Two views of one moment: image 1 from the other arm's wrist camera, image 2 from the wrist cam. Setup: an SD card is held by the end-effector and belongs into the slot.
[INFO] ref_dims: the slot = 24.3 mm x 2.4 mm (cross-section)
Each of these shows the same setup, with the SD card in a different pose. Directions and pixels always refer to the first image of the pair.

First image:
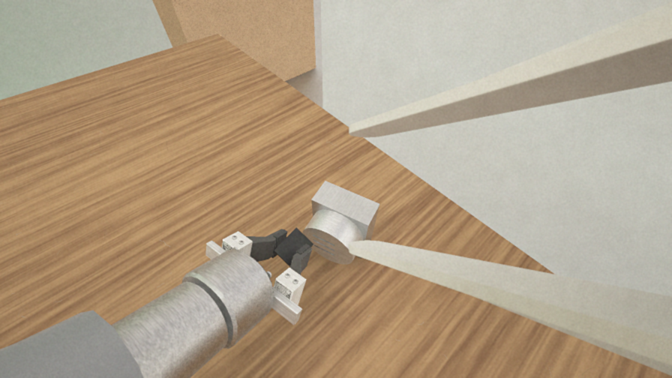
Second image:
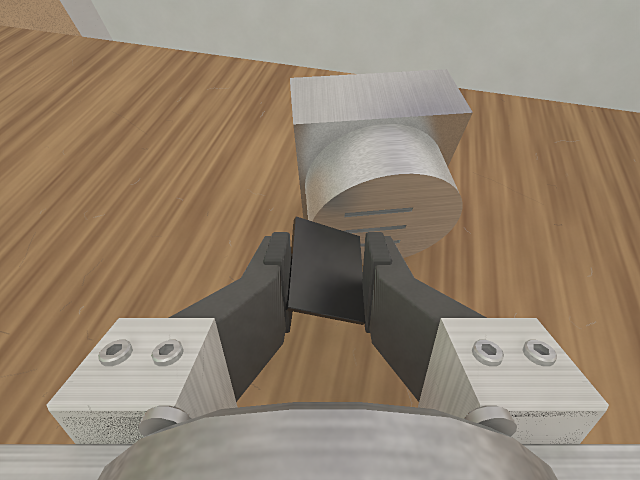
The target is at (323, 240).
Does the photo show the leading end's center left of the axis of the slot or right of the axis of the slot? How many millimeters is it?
18 mm left
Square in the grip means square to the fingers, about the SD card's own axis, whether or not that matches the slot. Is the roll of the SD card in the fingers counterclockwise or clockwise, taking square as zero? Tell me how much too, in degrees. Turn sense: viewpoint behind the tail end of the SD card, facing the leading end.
26° clockwise
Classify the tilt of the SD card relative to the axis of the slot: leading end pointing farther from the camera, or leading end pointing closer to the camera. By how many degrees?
3° farther
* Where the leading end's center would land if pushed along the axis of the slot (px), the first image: (307, 232)
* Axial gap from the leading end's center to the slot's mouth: 5 mm

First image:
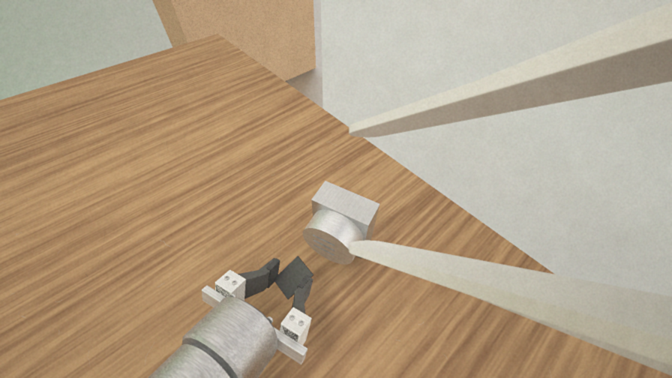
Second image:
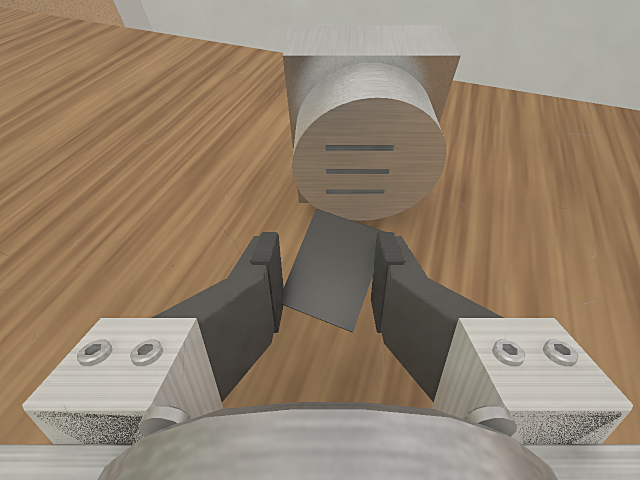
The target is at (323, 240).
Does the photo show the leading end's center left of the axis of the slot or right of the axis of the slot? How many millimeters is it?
2 mm left
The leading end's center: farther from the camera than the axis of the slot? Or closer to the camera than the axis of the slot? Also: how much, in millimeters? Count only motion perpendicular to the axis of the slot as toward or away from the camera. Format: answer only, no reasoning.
8 mm farther
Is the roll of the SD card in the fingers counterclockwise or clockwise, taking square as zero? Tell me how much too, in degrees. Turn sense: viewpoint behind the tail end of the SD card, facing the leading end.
4° counterclockwise
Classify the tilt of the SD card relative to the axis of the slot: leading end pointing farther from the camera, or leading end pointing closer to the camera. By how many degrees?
28° closer
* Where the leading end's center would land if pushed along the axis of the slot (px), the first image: (320, 242)
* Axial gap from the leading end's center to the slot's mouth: 27 mm

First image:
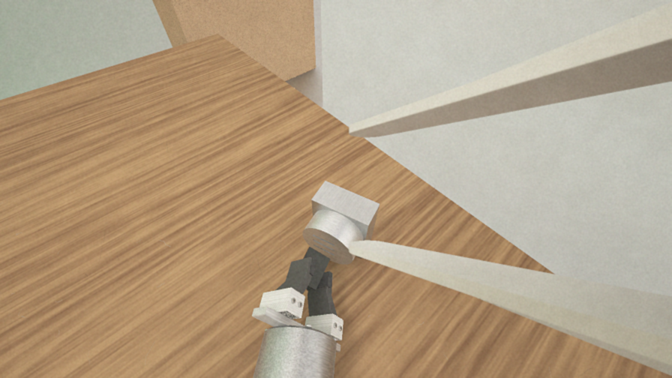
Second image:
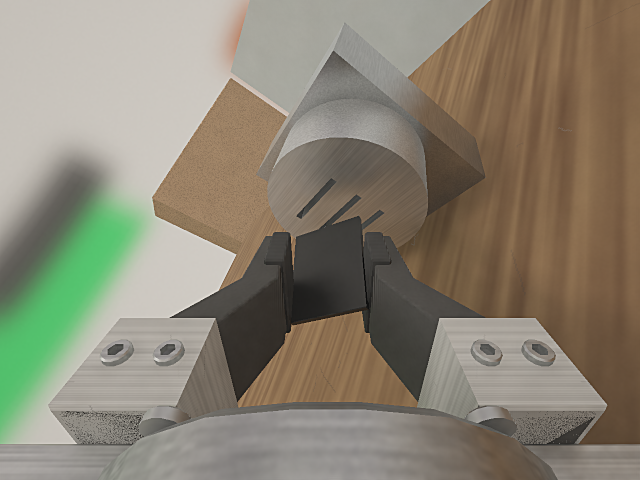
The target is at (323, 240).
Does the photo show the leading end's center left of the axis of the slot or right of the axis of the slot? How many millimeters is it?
3 mm right
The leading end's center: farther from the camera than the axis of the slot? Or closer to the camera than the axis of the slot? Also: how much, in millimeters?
6 mm farther
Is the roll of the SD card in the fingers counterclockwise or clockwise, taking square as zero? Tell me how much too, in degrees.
28° counterclockwise
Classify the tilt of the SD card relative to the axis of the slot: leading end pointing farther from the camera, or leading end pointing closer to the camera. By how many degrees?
8° closer
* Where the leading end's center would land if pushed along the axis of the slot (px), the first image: (325, 244)
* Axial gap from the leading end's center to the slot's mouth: 11 mm

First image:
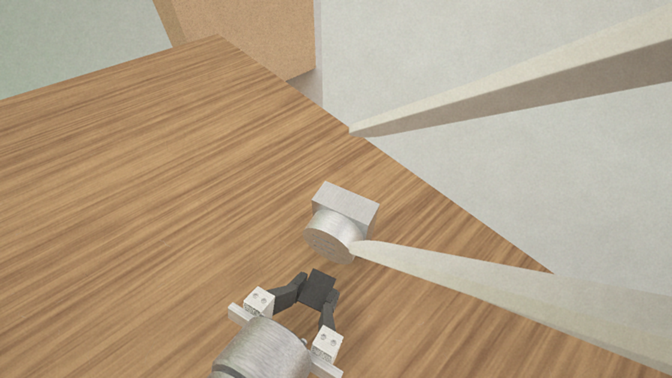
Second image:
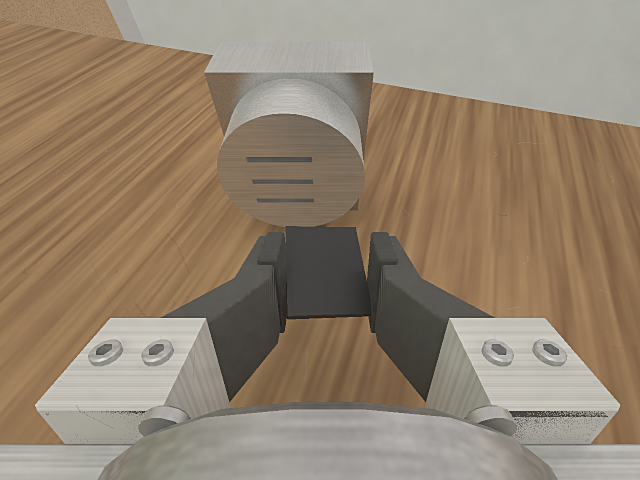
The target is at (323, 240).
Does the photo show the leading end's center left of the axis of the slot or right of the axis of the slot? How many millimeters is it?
17 mm right
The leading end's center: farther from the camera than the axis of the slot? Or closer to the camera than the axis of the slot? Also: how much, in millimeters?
5 mm farther
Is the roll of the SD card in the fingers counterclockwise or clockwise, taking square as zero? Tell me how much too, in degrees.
8° clockwise
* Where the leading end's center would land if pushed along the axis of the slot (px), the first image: (337, 251)
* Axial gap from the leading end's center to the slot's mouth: 26 mm
